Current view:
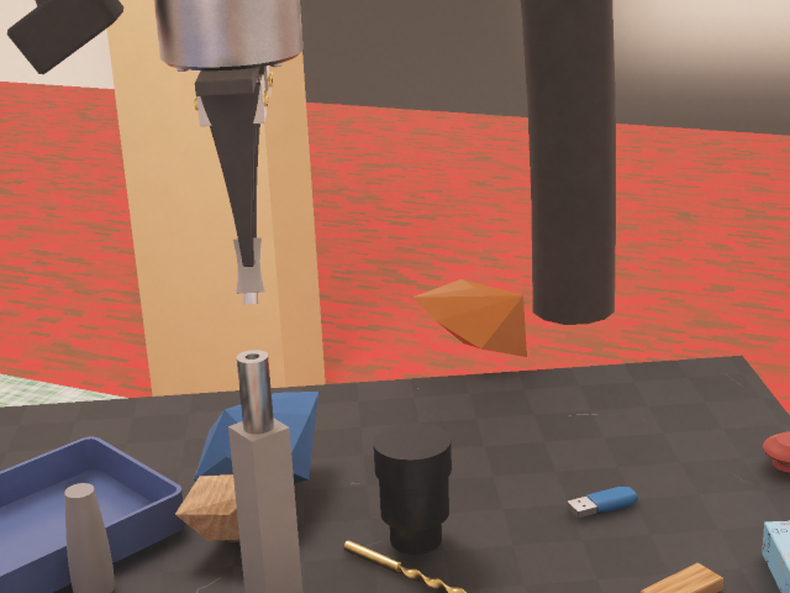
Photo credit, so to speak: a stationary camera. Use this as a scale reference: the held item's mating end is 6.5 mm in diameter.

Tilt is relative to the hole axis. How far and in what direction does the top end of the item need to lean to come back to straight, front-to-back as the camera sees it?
22° toward the camera

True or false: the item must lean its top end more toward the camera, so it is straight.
True

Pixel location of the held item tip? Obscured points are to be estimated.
x=251, y=304

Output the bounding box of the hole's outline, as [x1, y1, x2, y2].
[244, 353, 259, 359]

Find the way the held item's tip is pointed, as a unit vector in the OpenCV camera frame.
[0.06, 1.00, 0.00]

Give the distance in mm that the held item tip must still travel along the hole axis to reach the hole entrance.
25.9 mm

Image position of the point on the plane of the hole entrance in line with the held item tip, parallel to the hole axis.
x=255, y=356

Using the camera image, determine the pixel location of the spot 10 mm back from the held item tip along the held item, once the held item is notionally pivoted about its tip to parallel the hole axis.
x=249, y=283
